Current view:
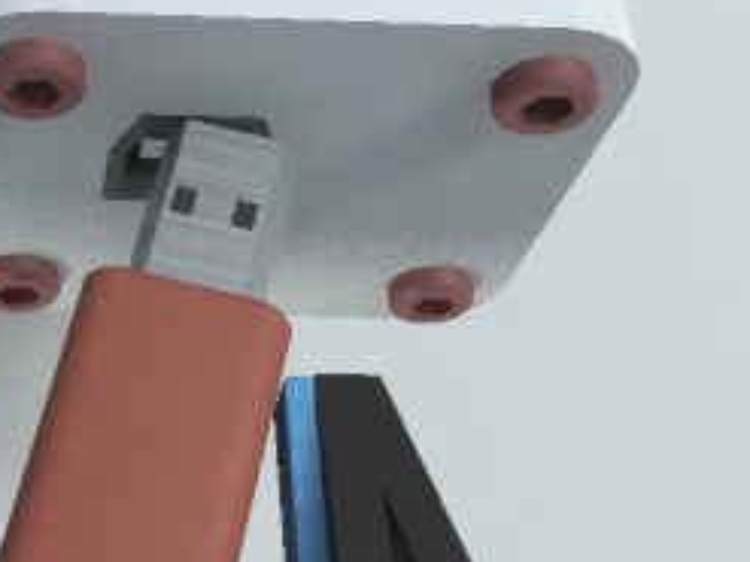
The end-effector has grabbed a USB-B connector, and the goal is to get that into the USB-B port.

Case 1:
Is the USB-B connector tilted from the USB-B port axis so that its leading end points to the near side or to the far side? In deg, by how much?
Far side, 3°
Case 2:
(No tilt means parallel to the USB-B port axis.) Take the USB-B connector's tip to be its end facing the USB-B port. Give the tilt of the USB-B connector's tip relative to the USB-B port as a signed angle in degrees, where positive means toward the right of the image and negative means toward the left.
+16°
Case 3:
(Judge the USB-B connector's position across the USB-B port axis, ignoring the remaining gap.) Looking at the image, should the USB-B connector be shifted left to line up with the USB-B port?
Yes
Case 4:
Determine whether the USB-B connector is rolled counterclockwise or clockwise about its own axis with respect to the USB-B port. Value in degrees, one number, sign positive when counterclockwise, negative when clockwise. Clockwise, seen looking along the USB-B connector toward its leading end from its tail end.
3
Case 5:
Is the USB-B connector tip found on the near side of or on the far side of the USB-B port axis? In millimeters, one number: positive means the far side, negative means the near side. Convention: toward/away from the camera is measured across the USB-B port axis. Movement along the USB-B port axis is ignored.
-4
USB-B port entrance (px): (192, 160)
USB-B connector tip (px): (230, 161)
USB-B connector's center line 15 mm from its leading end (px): (171, 378)
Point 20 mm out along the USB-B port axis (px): (207, 456)
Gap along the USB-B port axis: 3 mm
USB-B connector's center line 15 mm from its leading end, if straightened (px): (244, 389)
